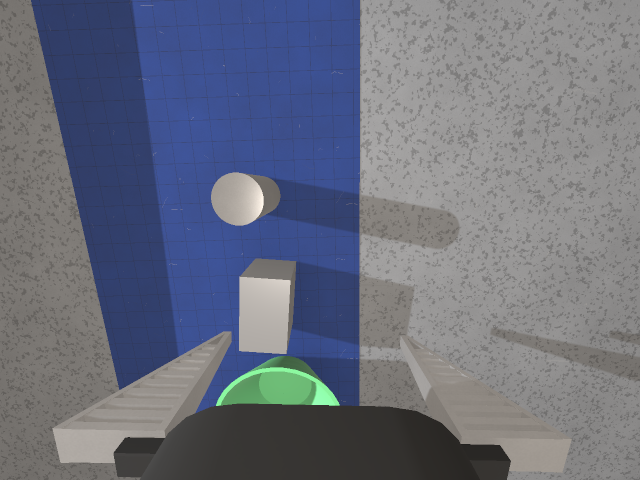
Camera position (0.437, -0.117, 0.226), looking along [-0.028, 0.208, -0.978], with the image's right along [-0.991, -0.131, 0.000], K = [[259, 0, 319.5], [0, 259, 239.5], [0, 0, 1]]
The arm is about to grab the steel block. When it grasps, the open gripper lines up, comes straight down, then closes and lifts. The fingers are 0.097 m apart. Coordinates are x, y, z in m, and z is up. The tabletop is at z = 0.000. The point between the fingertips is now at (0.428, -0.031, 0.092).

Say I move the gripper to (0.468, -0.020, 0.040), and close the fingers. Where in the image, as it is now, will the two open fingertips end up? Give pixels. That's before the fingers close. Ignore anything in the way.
(201, 304) and (326, 307)

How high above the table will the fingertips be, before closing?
0.040 m

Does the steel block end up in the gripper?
Yes

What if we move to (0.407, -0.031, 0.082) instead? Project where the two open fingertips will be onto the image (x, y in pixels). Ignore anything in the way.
(271, 330) and (429, 334)

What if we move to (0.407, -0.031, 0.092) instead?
(268, 340) and (436, 344)

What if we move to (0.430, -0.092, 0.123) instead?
(210, 244) and (446, 250)

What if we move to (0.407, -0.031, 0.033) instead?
(281, 296) and (402, 299)

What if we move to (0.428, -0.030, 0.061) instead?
(246, 311) and (386, 314)

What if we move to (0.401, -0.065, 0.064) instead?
(290, 270) and (437, 273)
